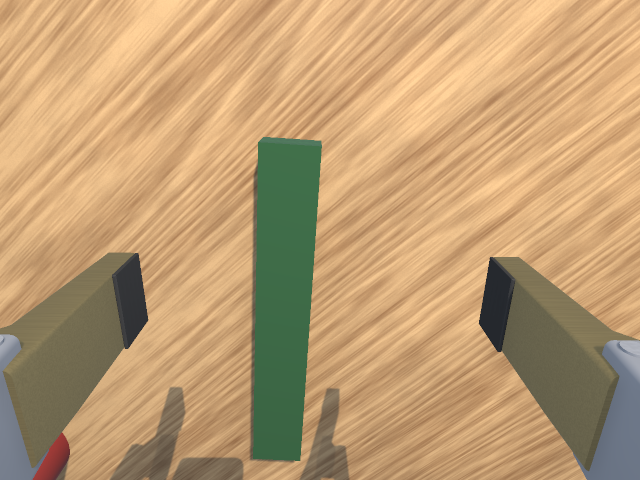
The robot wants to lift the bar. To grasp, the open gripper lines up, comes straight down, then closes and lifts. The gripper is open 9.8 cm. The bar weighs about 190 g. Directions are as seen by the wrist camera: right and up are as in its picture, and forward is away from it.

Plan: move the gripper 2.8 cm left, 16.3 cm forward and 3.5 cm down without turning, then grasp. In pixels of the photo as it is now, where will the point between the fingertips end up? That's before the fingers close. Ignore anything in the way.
[275, 313]

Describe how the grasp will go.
It's held firmly, and lifts cleanly.
